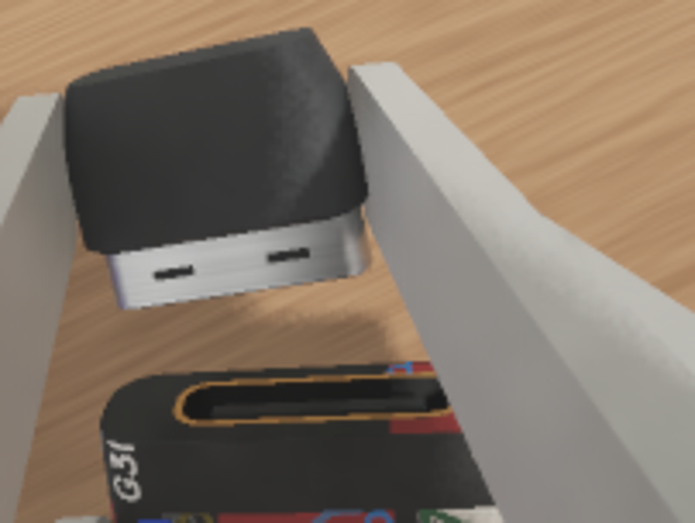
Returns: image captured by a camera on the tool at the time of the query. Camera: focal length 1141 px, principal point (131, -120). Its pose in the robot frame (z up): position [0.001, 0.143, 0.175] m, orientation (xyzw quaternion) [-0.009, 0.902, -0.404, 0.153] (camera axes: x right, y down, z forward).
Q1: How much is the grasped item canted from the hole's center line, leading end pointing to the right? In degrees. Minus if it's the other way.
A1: 5
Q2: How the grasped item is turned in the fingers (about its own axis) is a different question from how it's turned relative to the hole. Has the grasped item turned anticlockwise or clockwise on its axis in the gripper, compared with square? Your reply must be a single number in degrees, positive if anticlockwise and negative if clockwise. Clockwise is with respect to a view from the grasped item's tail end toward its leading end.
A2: -12
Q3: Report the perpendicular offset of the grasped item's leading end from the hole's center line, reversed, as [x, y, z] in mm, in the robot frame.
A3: [-5.8, -0.5, -0.3]
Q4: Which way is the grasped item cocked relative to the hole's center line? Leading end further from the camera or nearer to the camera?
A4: nearer
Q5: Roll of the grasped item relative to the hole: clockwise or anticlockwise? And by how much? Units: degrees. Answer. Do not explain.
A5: 3° clockwise
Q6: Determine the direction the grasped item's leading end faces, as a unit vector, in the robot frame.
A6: [-0.13, 0.65, -0.75]
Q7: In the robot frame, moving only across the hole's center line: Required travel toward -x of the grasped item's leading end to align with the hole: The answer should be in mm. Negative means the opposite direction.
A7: 5.8
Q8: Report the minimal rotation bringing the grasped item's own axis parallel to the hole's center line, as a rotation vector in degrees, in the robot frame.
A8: [-2, -5, -4]
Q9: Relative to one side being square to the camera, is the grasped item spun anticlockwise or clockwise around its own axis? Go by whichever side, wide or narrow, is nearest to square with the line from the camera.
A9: clockwise
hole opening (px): (315, 398)
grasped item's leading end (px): (242, 282)
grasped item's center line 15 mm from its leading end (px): (209, 142)
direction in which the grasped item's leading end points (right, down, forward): [0.23, 0.97, -0.04]
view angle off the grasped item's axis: 72°
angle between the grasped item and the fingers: 95°
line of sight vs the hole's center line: 63°
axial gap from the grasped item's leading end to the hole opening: 12.7 mm
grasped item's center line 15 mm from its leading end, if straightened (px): (222, 141)
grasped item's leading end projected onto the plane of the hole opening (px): (259, 401)
